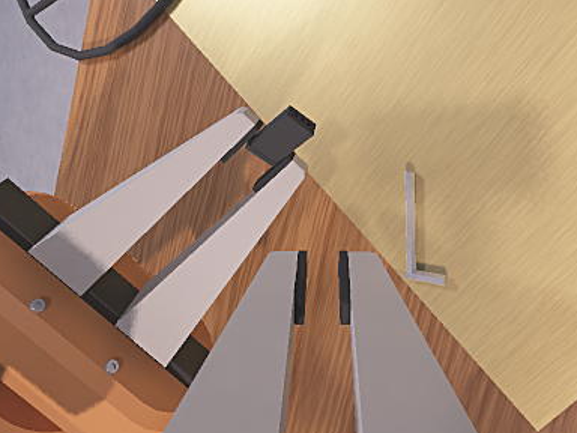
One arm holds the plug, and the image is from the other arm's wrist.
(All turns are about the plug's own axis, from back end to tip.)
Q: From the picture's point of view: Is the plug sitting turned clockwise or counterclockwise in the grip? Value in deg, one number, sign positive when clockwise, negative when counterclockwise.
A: -13

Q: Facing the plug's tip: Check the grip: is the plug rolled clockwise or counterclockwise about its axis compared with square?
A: counterclockwise
